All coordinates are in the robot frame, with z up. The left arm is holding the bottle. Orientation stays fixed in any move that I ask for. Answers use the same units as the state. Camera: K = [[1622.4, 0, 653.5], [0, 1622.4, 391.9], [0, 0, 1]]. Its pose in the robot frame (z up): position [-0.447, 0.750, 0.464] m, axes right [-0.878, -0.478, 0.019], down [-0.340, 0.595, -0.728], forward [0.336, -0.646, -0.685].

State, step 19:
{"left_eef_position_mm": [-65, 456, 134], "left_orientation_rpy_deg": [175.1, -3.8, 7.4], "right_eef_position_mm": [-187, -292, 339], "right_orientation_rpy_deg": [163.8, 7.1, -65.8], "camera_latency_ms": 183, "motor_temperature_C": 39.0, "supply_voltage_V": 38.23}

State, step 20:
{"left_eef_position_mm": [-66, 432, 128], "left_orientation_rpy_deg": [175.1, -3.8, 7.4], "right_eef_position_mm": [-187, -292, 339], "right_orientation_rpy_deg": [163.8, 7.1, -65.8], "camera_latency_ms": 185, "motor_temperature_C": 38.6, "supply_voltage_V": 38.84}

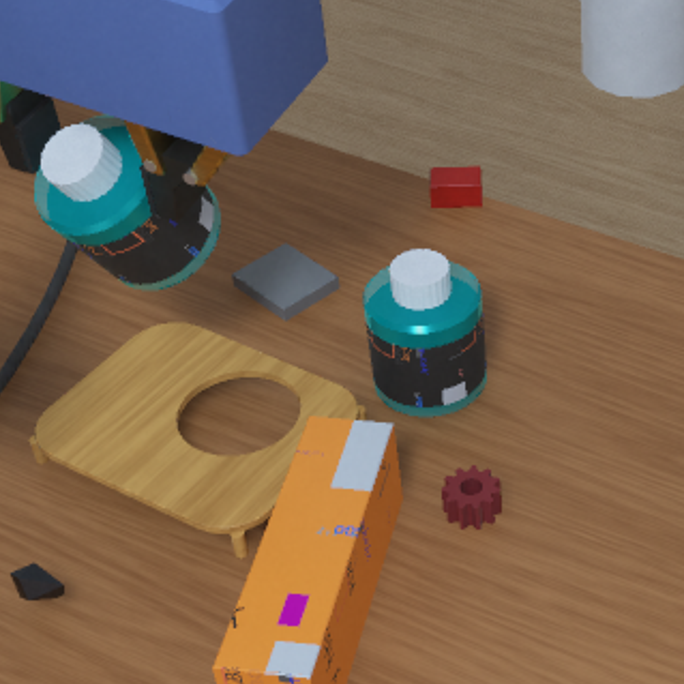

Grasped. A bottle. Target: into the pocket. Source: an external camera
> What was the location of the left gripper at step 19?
[-65, 456, 134]

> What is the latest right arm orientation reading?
[163.8, 7.1, -65.8]
